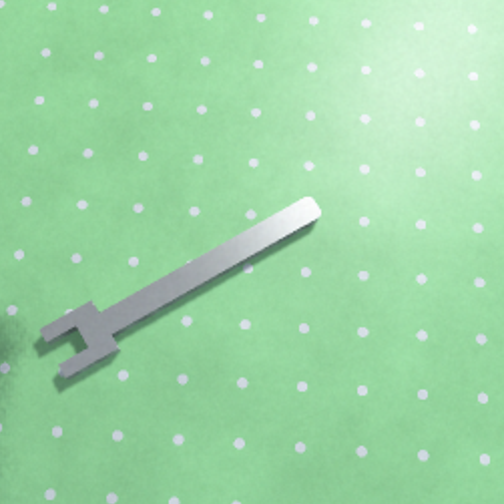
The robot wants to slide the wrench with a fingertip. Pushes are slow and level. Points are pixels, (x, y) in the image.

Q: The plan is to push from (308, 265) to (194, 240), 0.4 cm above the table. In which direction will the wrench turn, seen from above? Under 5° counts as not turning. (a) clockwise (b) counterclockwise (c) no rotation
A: b

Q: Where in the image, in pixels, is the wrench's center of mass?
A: (175, 286)
